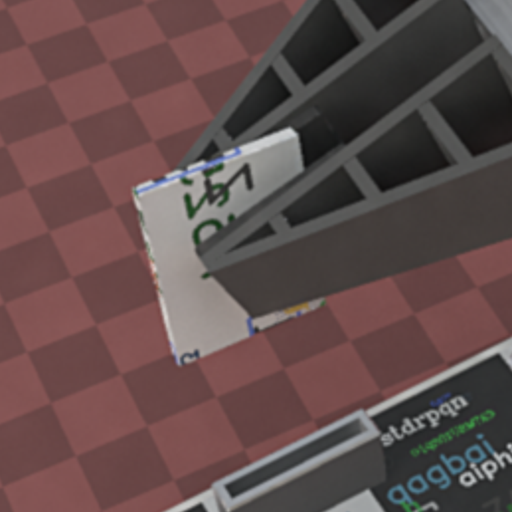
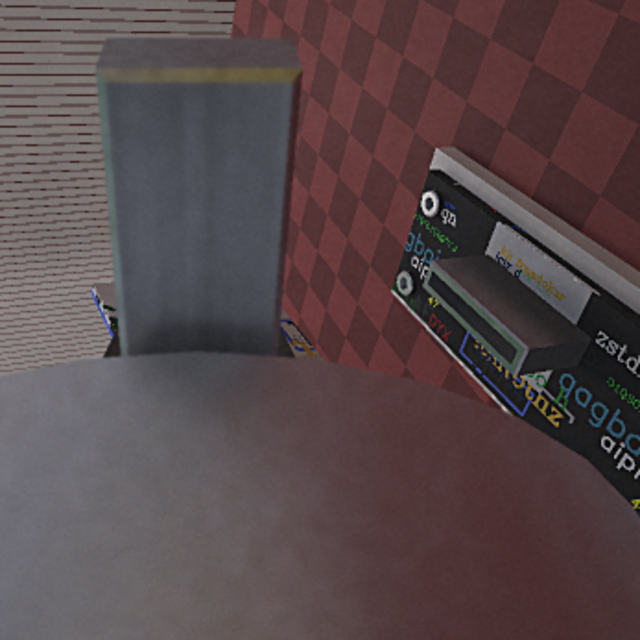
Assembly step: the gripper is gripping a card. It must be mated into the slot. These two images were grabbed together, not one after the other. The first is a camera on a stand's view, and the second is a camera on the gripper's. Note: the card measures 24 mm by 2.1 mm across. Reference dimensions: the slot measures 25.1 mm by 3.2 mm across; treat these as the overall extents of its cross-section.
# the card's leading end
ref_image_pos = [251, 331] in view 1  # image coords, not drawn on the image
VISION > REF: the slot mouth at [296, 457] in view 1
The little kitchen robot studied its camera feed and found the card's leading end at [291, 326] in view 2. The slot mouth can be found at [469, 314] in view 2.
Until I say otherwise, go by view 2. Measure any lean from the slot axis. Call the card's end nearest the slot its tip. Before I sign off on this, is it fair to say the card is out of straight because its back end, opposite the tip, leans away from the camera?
No
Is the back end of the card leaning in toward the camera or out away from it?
toward
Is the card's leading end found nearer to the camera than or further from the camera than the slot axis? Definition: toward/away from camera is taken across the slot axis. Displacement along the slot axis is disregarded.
Further
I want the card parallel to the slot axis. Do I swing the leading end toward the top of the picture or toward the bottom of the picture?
Up
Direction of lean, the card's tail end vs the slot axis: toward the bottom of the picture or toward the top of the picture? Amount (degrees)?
Up, 4°
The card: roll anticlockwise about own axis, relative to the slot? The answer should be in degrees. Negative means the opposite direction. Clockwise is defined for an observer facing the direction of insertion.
0
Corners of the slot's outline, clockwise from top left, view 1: [223, 485], [359, 417], [368, 430], [231, 499]
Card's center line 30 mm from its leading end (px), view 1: [218, 171]
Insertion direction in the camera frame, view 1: [-0.01, 0.63, 0.78]
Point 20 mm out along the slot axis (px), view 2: [374, 327]
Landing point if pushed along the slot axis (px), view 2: [460, 304]
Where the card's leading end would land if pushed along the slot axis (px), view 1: [280, 463]
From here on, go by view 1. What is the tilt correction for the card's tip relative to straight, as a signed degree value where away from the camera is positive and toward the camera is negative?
+9°
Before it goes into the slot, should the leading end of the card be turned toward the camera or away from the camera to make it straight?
away
